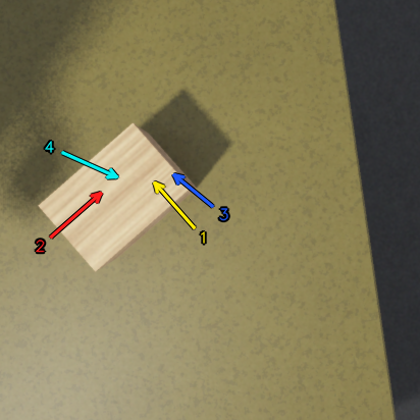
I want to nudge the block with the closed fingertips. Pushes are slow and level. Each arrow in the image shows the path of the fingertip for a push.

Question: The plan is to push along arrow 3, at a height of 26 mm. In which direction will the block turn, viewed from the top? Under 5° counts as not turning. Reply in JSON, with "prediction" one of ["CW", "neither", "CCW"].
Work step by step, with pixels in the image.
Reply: The push goes from [212, 206] to [174, 175].
In the image, it goes mostly left.
The center of mass is at [124, 196].
The push's line passes above the center of mass.
Pushing left, above the center of mass, turns it counterclockwise.
Answer: {"prediction": "CCW"}
